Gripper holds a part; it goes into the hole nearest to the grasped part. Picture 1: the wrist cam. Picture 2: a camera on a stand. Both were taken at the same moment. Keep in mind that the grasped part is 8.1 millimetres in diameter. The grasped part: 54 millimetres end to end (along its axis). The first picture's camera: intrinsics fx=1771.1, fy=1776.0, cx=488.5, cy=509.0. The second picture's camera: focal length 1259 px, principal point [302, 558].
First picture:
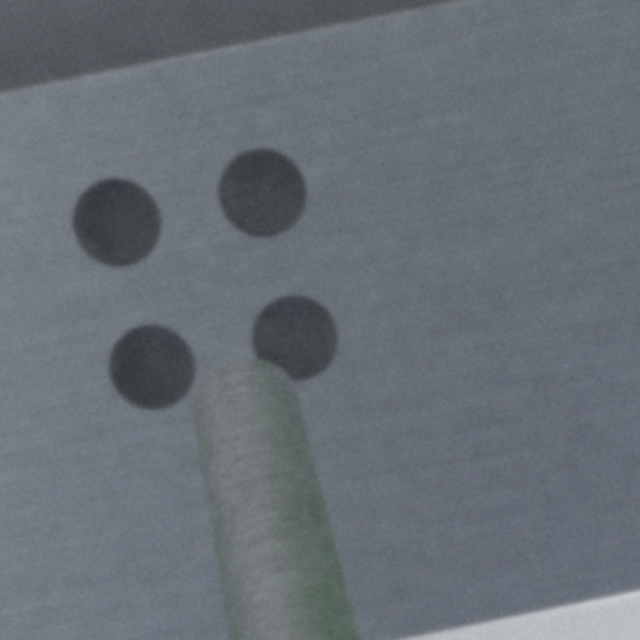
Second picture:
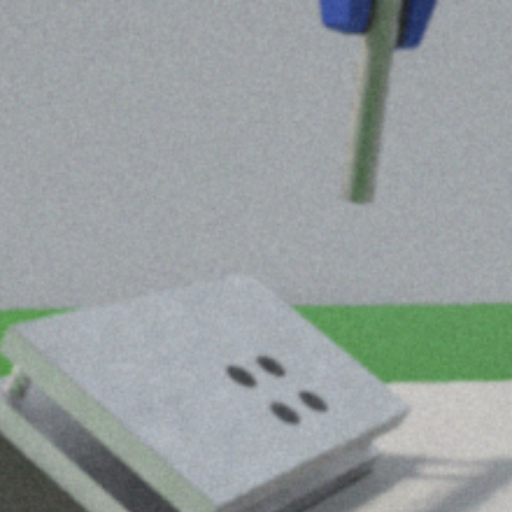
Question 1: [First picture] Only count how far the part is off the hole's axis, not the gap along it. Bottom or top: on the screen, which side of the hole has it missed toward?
top

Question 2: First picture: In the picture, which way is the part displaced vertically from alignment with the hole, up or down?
Up

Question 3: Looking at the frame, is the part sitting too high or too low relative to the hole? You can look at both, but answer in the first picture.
Too high

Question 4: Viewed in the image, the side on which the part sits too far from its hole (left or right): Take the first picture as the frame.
Left

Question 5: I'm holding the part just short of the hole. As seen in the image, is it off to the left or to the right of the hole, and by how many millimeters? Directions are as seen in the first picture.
To the left, 0.8 mm

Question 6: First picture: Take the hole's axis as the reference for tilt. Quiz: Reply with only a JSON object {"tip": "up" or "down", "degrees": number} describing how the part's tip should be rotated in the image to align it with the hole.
{"tip": "down", "degrees": 20.8}

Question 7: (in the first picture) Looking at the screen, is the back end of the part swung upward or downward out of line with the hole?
downward

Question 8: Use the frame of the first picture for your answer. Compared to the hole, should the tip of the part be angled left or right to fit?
Right.
